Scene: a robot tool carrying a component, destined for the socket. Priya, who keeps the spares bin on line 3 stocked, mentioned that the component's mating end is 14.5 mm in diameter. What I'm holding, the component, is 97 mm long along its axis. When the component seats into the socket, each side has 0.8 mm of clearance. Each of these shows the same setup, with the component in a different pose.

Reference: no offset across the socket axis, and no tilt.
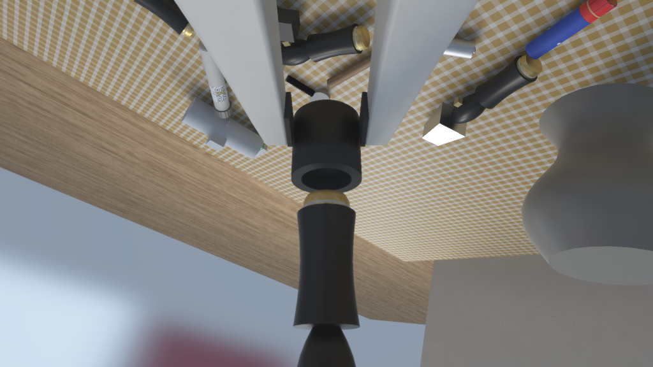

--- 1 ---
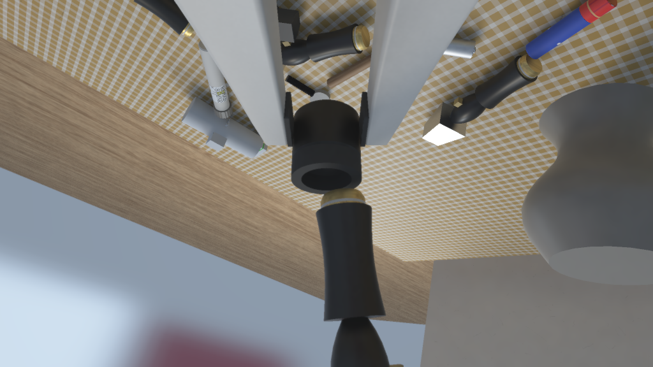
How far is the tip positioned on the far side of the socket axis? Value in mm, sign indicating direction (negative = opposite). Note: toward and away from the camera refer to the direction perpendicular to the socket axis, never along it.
4

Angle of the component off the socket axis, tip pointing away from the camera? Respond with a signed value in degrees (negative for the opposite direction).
-4

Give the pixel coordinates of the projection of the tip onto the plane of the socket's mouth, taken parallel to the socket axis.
(342, 185)

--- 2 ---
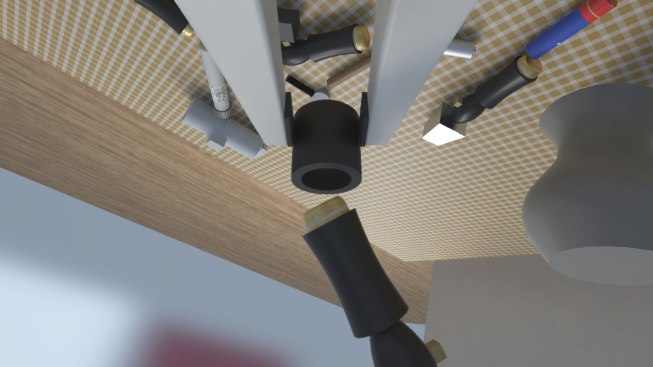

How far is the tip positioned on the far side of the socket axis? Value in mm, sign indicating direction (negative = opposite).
-3

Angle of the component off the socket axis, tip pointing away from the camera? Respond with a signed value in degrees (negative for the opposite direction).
-20

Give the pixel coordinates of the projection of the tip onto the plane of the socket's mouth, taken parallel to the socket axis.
(320, 175)

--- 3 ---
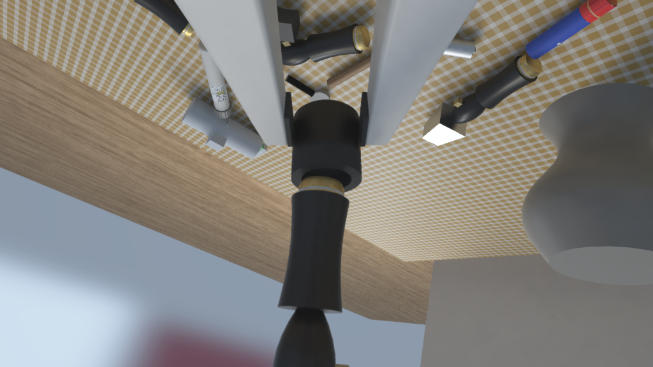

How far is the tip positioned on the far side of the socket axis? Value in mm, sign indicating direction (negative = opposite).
-1

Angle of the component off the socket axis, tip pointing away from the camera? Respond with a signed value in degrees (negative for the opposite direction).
-4

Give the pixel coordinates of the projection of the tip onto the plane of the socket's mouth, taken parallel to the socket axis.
(322, 178)

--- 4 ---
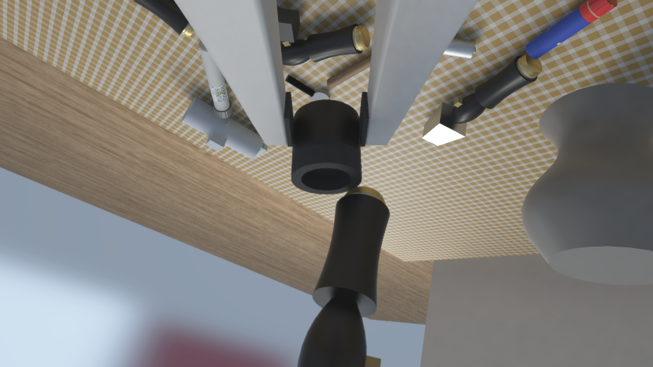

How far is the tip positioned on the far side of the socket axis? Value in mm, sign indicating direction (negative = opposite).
11

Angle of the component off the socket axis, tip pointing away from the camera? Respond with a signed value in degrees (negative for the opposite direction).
16

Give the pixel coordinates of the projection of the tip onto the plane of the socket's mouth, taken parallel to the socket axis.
(364, 192)

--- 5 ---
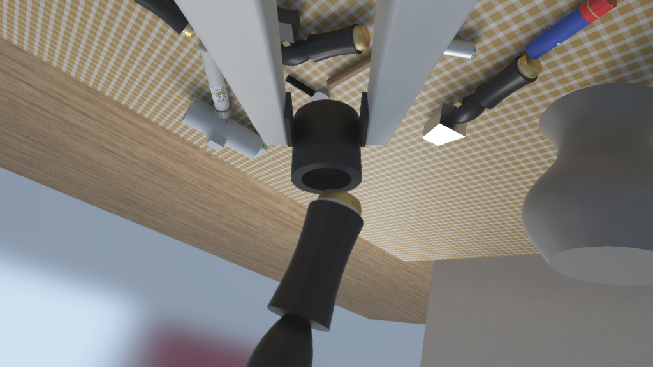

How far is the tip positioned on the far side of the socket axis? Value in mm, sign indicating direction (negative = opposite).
1

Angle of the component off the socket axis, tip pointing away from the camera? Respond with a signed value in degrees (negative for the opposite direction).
3

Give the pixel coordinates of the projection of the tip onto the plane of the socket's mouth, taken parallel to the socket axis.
(341, 181)

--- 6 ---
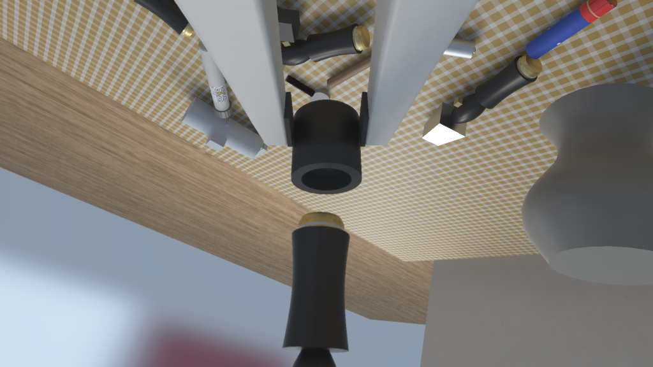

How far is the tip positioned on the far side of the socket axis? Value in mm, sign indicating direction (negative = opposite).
4

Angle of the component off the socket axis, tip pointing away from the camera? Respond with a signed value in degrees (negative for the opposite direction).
2

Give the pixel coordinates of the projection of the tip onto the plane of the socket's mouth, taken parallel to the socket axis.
(321, 185)

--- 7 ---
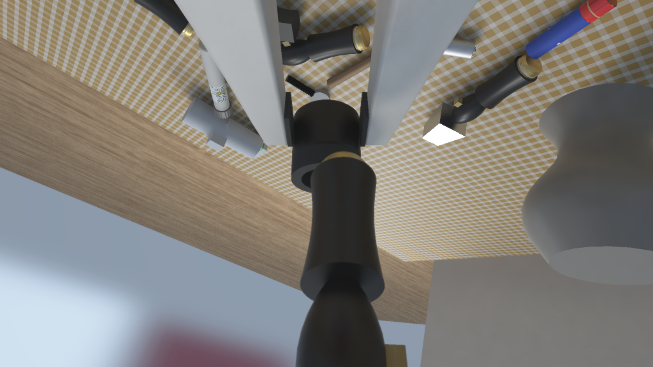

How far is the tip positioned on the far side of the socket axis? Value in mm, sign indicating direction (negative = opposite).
-13

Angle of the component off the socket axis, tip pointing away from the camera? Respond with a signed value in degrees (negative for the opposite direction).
20

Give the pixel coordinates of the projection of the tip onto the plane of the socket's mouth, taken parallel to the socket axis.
(343, 159)
